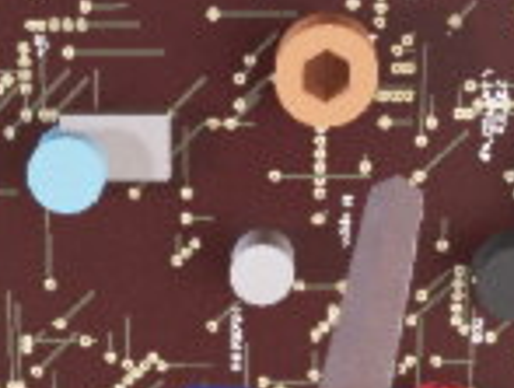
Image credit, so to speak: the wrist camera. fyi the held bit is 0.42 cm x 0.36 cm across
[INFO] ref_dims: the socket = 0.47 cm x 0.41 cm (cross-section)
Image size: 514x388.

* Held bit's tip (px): (395, 202)
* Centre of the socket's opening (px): (326, 76)

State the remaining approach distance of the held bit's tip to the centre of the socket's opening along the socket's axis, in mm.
Can't tell exactly from nearly end-on: about 32 to 50 mm. A look from the side would settle it.
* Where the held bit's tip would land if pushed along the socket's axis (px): (378, 79)
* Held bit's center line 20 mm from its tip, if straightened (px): (409, 296)
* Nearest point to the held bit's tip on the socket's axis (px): (330, 198)

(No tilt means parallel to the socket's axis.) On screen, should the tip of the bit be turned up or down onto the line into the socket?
down

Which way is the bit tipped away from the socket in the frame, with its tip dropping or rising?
rising

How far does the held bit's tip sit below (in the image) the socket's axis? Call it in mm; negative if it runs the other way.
+0.2

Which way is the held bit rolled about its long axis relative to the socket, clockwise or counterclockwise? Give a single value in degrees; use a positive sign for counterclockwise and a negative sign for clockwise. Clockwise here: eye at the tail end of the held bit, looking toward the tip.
-3

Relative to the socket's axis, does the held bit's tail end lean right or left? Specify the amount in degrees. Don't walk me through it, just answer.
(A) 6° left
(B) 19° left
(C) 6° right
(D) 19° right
A

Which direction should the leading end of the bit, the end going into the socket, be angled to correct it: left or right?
left
